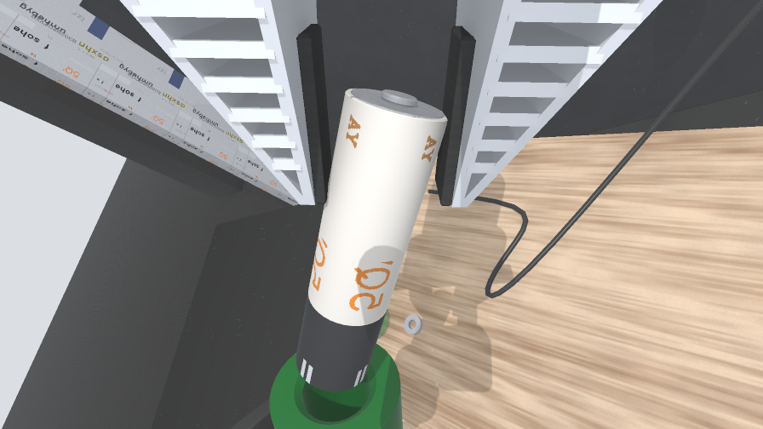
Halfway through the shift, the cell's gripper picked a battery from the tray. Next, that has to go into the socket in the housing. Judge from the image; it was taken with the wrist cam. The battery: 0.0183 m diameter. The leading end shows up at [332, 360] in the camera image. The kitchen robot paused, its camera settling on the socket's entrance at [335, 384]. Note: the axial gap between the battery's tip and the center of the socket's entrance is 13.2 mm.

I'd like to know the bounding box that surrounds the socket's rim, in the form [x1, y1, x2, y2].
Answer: [301, 356, 369, 417]
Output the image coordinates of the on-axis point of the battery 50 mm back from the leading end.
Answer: [378, 181]
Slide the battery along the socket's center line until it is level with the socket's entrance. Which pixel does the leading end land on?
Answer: [338, 393]
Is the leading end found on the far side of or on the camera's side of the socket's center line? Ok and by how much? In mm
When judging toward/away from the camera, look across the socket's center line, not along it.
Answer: camera's side, 3.1 mm
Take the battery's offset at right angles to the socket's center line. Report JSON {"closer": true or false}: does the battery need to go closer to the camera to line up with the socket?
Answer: {"closer": false}
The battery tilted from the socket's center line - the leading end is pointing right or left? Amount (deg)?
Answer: left, 17 degrees
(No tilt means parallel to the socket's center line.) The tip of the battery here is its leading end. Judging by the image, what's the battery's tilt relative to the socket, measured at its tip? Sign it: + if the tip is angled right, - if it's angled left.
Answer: -17°
